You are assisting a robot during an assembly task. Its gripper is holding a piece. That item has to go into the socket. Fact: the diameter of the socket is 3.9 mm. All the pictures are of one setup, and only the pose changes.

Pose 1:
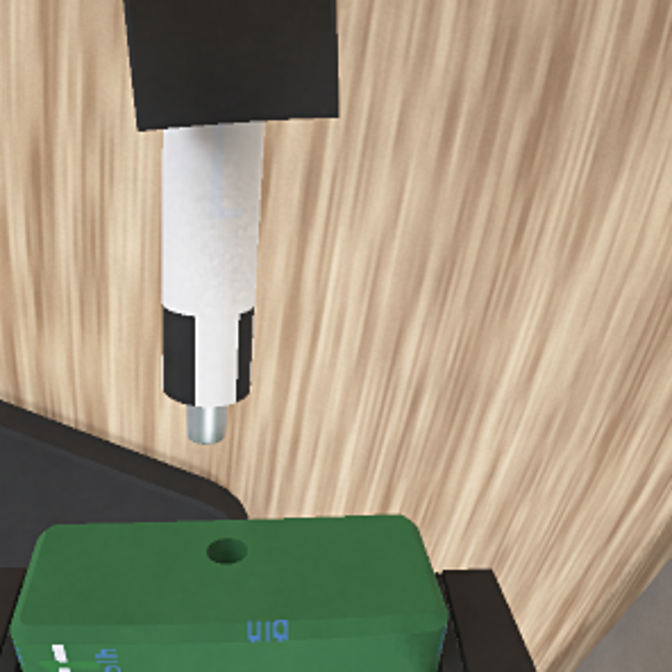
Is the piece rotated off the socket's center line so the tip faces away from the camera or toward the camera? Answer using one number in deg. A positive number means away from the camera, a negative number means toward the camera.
0
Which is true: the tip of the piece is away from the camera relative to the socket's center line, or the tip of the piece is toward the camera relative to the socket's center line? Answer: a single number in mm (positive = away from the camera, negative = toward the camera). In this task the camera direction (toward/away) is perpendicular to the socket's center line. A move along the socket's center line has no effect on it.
3.6
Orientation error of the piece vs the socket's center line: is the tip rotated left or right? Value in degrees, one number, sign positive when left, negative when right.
3
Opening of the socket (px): (227, 550)
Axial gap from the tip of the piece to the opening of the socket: 10.3 mm

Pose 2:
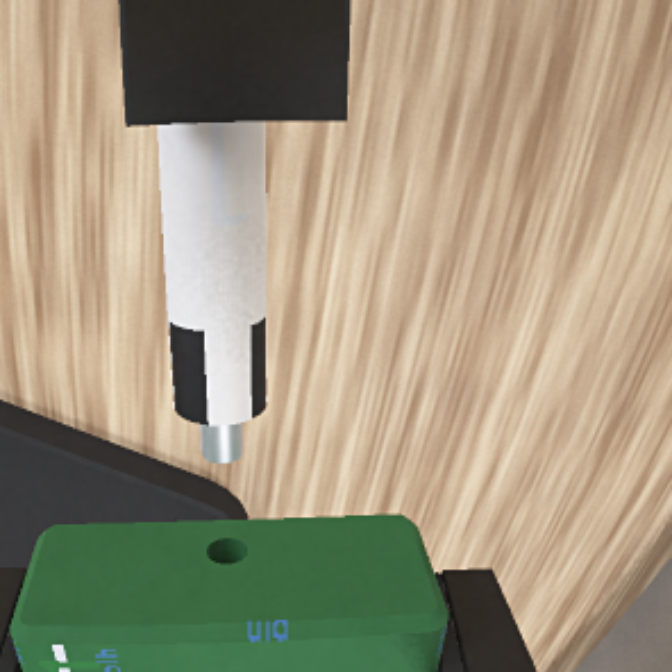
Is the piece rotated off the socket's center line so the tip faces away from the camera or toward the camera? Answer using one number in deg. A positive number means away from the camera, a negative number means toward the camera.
0
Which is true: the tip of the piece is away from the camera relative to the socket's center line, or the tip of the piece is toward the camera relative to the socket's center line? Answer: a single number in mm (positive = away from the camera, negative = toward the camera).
0.0
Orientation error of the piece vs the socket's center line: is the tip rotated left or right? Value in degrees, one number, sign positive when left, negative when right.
0
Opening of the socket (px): (227, 550)
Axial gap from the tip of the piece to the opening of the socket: 10.5 mm

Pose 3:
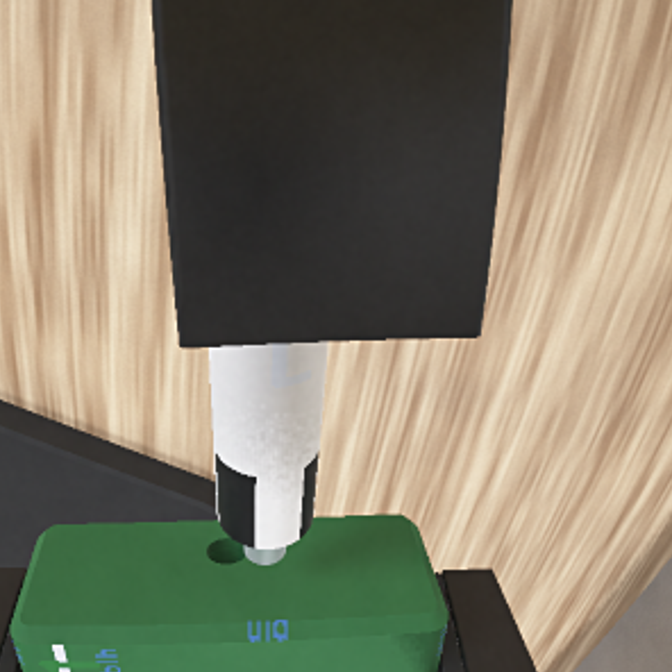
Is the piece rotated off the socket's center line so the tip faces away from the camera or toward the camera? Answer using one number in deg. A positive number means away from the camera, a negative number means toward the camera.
13
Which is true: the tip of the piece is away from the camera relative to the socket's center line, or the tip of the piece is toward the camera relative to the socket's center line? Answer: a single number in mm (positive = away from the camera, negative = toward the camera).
-5.1
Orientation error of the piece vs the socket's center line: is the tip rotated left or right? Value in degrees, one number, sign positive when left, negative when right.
0
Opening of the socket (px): (227, 550)
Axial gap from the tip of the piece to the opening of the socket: 4.1 mm

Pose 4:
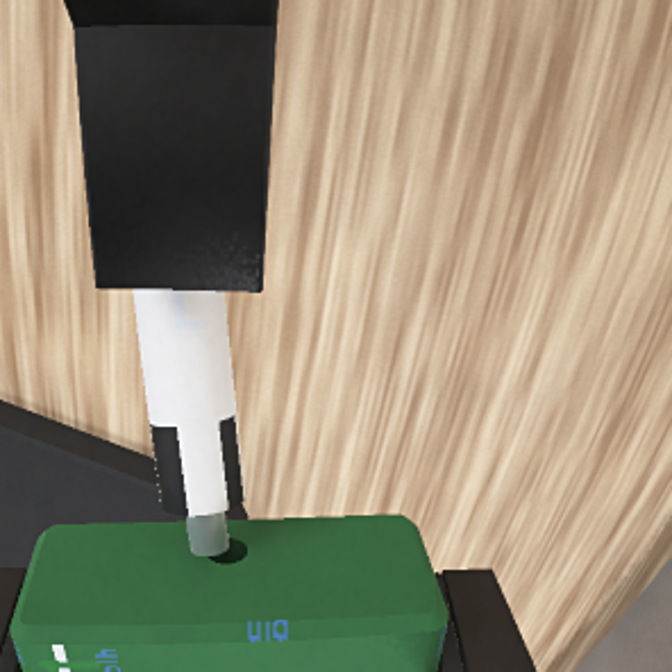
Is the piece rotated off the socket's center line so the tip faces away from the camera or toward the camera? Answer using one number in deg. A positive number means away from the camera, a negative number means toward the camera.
-15
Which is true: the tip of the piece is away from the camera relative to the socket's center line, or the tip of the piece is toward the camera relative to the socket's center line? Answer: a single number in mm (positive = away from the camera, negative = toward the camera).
-0.4
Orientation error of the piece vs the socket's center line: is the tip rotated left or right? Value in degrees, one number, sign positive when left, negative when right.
-4
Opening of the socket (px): (227, 550)
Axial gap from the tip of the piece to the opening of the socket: 0.6 mm

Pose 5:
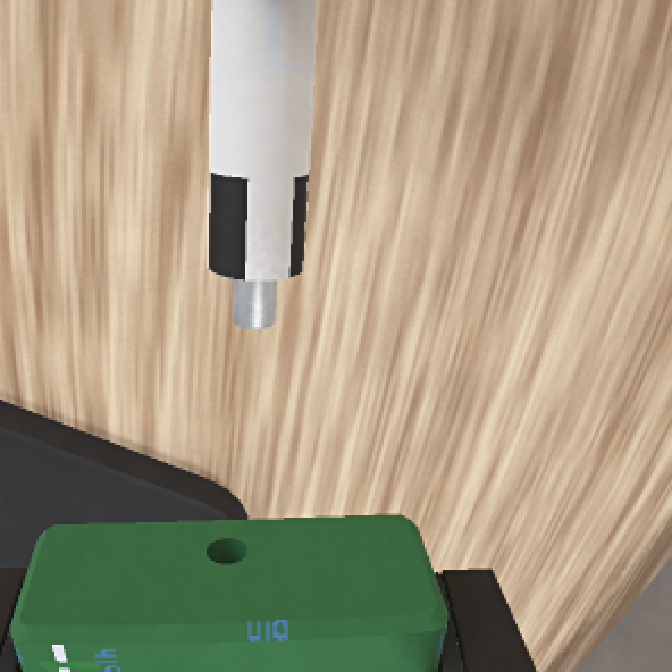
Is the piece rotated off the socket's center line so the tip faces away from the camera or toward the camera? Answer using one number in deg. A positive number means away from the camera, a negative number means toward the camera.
1
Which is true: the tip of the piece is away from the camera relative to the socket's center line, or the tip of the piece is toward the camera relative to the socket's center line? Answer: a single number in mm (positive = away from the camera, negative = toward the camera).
3.2
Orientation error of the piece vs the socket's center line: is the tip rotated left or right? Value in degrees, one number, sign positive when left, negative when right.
2
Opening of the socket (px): (227, 550)
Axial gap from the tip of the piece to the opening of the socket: 21.1 mm

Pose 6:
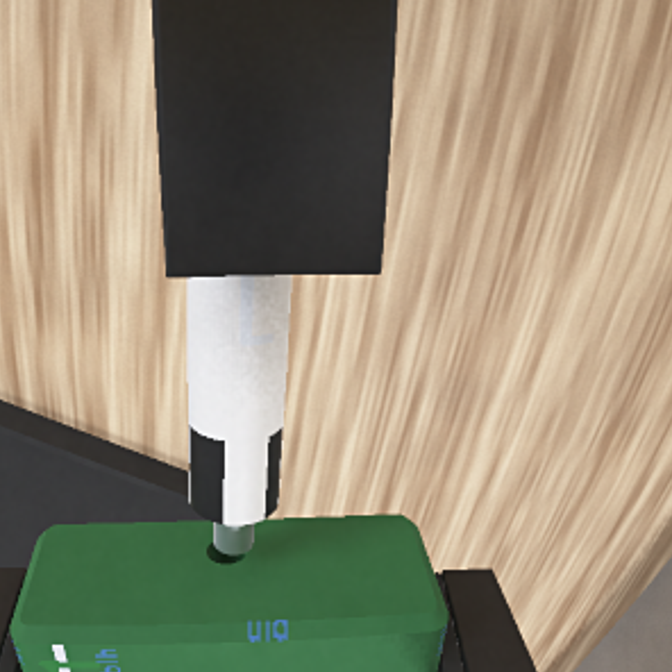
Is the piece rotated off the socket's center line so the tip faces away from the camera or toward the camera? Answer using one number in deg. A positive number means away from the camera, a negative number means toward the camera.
0
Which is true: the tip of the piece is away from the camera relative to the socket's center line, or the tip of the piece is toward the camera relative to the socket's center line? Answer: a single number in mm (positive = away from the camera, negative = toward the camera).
-1.8
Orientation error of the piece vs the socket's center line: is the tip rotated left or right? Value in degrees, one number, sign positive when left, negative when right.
3
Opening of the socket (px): (227, 550)
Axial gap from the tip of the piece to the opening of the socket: 2.3 mm

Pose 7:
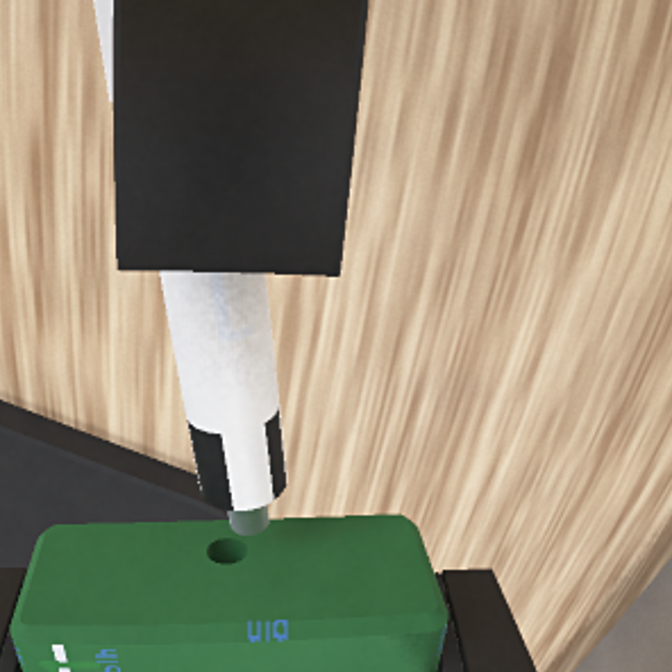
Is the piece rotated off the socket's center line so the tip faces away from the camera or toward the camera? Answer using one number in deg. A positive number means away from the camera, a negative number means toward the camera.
5
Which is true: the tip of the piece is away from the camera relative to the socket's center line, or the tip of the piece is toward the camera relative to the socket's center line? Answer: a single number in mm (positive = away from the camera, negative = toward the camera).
0.3
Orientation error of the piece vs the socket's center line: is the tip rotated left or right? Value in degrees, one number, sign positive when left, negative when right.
-6
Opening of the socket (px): (227, 550)
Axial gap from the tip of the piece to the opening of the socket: 2.9 mm

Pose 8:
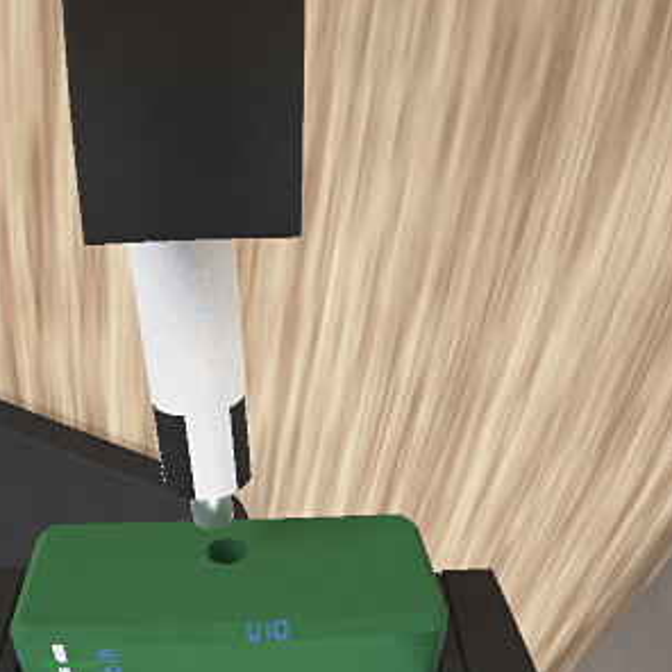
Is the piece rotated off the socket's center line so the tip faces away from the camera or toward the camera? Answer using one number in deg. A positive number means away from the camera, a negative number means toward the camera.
1
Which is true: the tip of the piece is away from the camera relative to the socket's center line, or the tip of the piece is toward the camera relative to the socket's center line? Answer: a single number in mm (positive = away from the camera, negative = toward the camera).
-0.5
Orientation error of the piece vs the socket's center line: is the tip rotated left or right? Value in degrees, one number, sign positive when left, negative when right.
-3
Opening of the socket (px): (227, 550)
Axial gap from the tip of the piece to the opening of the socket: 4.2 mm
